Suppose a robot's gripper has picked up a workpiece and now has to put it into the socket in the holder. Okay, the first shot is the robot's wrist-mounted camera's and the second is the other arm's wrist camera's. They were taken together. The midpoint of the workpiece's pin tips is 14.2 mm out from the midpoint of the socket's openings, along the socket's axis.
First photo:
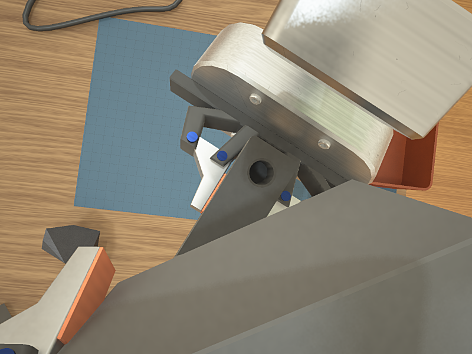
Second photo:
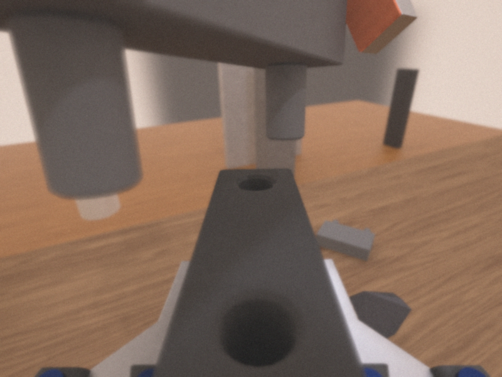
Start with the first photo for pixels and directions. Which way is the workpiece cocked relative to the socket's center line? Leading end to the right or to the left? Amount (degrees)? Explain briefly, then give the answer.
Leading end at [244, 240]
30 mm back along its center line: [248, 292]
If it were straight, that would be at [255, 279]
The difference has a component of 7.8 px to the left
At about 4.77 px/mm, that's 7.8 / 4.77 = 1.6 mm
Its back end leans asin(1.6 / 30) = 3° that way, so its leading end points to the right
Answer: right, 3°
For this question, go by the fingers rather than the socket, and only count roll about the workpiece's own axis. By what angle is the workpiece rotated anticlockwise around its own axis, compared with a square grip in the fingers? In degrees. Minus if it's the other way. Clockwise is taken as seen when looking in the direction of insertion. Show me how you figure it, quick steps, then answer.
Across its leading end, its midline runs from [171, 271] to [320, 206]
Square in the fingers, that would run from [163, 239] to [326, 240]
So it's rolled about 25° anticlockwise
Answer: 25
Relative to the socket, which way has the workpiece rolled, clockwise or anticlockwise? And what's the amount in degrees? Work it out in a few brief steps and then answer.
Across its leading end, its midline runs from [171, 271] to [320, 206]
Matched to the socket, that would run from [202, 303] to [290, 171]
So it's rolled about 33° clockwise
Answer: clockwise, 33°
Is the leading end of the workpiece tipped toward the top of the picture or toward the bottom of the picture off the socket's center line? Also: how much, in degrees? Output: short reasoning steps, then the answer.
Leading end at [244, 240]
30 mm back along its center line: [248, 292]
If it were straight, that would be at [255, 279]
The difference has a component of 12.9 px toward the bottom of the picture
At about 4.71 px/mm, that's 12.9 / 4.71 = 2.7 mm
Its back end leans asin(2.7 / 30) = 5° that way, so its leading end points toward the top of the picture
Answer: up, 5°
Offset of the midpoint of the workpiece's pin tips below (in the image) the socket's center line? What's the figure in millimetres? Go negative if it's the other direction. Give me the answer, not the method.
2.8
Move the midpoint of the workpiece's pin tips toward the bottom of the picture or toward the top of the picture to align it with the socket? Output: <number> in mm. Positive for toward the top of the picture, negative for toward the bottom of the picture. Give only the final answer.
2.8
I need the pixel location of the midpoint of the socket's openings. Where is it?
[230, 222]
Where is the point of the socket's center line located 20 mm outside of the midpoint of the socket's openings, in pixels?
[232, 236]
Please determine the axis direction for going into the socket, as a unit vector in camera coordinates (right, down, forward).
[-0.05, -0.04, 1.00]
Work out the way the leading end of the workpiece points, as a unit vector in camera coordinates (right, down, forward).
[0.01, -0.13, 0.99]
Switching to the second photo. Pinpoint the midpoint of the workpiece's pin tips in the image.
[226, 153]
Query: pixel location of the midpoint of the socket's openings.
[256, 226]
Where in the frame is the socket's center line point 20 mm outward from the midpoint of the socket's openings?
[254, 119]
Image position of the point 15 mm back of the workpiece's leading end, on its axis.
[221, 57]
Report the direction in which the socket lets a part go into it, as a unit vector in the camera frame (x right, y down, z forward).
[0.02, 0.92, 0.40]
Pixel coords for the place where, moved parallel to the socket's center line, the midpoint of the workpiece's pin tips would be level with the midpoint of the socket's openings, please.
[230, 226]
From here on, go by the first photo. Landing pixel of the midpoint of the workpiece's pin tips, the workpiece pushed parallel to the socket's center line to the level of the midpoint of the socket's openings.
[241, 229]
